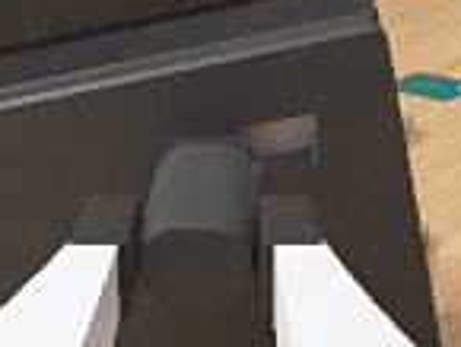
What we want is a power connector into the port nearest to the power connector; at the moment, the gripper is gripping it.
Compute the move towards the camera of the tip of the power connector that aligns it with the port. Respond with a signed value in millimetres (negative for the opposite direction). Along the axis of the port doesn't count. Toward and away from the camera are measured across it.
3.0

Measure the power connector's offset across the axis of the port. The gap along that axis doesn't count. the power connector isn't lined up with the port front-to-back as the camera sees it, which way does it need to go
forward, toward the camera

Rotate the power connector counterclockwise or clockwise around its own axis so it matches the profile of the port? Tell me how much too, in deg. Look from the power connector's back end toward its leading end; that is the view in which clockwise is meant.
12° counterclockwise

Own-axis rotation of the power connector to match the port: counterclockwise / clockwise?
counterclockwise
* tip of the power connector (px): (209,160)
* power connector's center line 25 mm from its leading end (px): (203,205)
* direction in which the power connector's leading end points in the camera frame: [0.03, -0.28, 0.96]
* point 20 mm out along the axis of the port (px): (287,177)
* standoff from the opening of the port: 0.4 mm
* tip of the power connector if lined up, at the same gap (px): (282,146)
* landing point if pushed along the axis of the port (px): (209,159)
